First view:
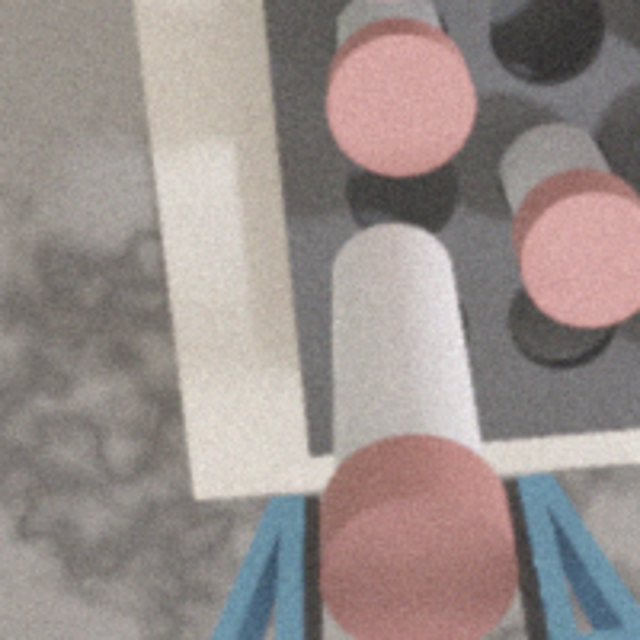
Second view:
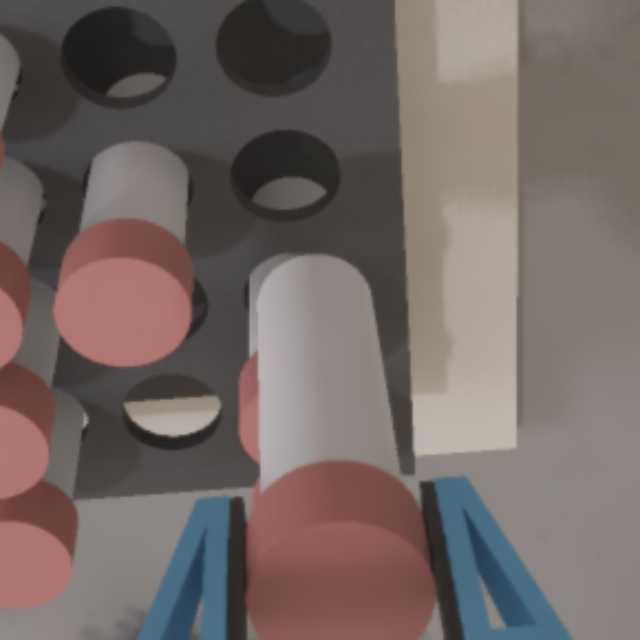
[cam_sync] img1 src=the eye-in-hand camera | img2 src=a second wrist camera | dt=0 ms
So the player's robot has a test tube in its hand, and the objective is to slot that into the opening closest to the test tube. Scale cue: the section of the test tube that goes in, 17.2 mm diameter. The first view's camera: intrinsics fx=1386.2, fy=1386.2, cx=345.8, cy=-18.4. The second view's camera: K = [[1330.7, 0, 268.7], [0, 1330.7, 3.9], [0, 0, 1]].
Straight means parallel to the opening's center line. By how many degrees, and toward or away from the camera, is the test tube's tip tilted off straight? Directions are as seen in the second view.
6.8 degrees, away from the camera.

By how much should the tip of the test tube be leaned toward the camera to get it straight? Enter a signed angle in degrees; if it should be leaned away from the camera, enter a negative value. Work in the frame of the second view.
6.8°

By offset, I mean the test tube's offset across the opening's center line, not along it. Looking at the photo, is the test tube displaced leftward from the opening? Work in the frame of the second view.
No

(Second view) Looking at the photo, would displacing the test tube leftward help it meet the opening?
Yes
